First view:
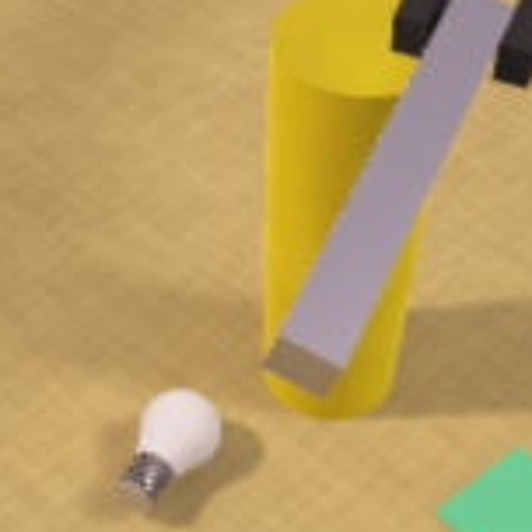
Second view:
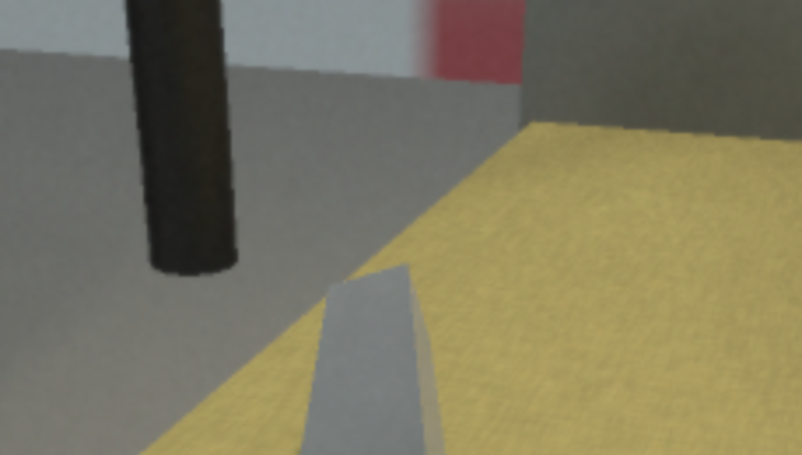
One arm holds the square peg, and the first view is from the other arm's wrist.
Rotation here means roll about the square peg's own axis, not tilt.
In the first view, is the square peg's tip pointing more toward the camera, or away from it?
toward

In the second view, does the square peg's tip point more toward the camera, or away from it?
away

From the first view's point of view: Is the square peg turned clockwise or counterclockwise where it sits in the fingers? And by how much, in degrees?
clockwise, 16.7°

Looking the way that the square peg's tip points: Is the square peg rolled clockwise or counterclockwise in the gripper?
counterclockwise
